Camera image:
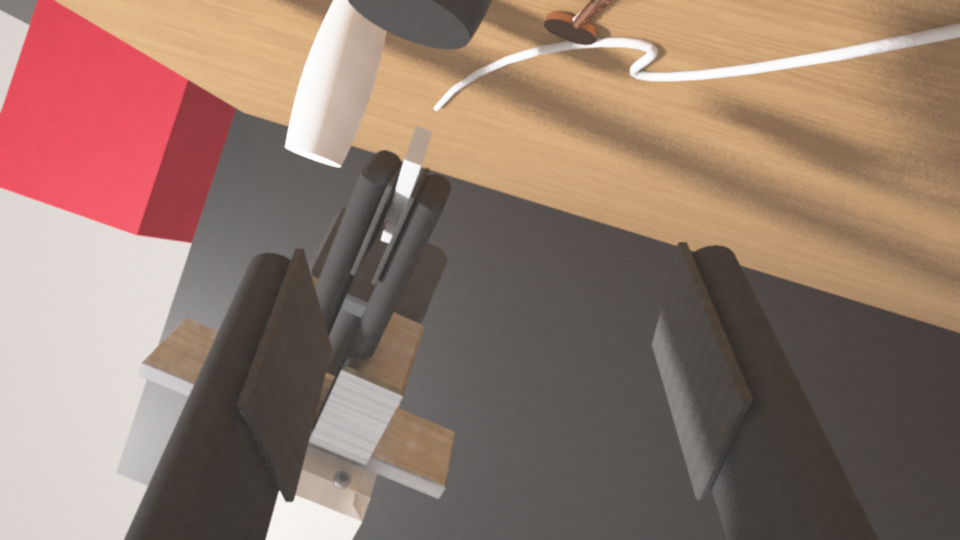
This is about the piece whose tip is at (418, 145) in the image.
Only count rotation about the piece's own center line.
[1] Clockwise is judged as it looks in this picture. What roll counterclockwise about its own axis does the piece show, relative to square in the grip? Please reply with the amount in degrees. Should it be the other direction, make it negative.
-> +6.9

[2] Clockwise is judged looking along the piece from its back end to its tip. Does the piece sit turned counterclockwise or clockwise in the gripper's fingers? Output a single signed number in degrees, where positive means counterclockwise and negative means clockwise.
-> -6.9

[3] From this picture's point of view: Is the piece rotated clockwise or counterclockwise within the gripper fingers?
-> counterclockwise

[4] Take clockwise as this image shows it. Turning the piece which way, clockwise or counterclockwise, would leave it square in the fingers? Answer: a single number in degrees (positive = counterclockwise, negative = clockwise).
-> -6.9
